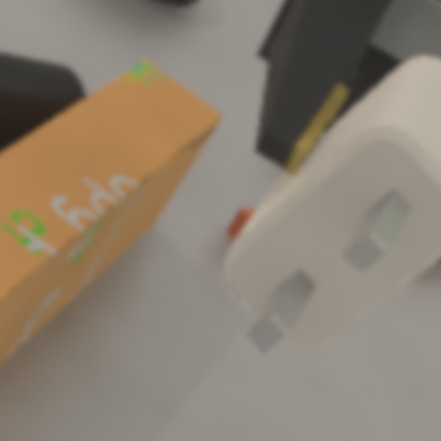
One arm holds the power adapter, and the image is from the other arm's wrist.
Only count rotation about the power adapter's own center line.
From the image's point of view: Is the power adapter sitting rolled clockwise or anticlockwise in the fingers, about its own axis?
Clockwise
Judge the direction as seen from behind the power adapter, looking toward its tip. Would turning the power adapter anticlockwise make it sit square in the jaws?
No
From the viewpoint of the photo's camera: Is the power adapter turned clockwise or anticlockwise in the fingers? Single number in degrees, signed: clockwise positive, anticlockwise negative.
17
